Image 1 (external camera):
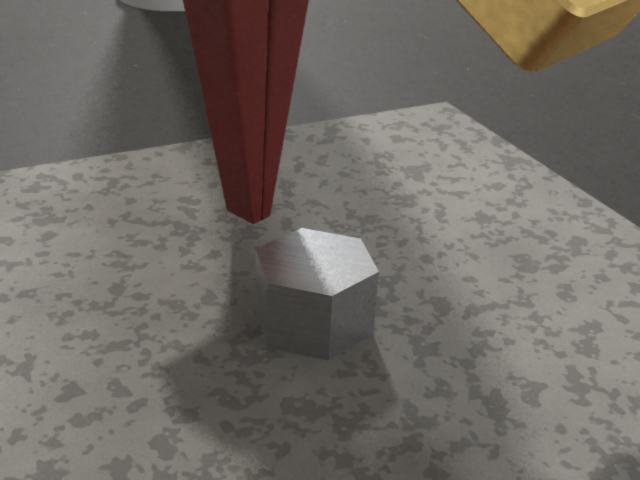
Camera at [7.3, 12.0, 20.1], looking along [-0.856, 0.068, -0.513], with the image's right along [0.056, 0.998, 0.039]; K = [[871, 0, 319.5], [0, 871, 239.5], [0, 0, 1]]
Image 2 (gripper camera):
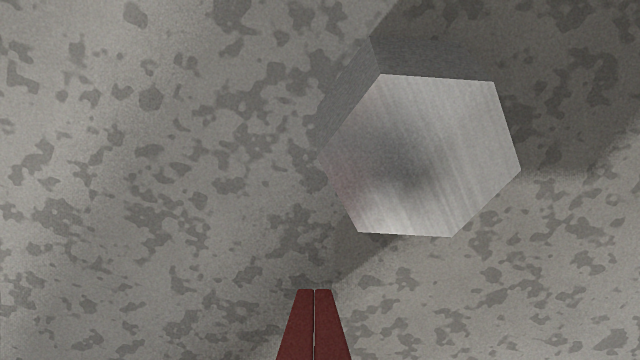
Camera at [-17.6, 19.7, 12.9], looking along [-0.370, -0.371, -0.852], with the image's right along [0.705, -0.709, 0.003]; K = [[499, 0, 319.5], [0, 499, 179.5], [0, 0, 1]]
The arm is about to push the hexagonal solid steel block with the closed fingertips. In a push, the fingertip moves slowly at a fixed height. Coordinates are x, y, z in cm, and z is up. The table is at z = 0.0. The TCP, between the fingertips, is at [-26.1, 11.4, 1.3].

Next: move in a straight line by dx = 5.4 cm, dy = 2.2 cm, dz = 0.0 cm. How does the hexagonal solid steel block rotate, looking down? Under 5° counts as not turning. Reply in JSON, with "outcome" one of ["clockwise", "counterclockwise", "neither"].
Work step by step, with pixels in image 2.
The push goes from [314, 305] to [397, 157].
In image 2, it goes mostly up.
The center of mass is at [410, 135].
The push's line passes through the center of mass.
Pushing up, through the center of mass, slides it with almost no turn.
Answer: {"outcome": "neither"}

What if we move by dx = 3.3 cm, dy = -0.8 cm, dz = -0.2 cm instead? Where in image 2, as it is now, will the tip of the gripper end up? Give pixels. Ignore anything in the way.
[409, 259]

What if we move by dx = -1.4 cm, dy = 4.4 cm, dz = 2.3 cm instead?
[156, 312]

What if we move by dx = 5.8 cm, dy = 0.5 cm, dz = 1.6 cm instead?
[460, 223]

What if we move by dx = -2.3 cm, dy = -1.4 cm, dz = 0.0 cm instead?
[297, 359]

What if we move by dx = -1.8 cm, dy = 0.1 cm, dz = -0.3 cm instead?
[275, 325]
